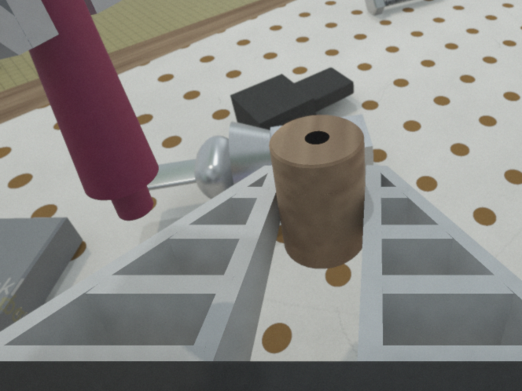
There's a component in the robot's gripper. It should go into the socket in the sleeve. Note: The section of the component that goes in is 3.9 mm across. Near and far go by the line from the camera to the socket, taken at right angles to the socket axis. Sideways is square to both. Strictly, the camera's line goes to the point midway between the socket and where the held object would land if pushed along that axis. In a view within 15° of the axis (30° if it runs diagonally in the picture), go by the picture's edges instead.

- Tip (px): (136, 209)
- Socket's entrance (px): (317, 137)
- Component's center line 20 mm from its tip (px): (71, 56)
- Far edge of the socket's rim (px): (314, 131)
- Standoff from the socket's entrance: 5.8 mm
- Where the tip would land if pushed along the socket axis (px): (149, 244)
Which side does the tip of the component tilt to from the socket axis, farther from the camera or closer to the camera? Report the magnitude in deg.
Farther, 1 degree
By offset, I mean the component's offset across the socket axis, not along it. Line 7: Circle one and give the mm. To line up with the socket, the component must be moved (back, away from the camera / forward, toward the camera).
Back, away from the camera, 16.3 mm
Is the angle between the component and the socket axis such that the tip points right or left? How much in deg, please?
Right, 2 degrees
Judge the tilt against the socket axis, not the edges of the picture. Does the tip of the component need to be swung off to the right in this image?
No.
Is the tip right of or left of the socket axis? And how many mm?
Left, 25.9 mm
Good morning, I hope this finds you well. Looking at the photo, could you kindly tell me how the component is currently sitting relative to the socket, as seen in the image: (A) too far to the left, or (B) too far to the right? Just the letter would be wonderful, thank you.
A
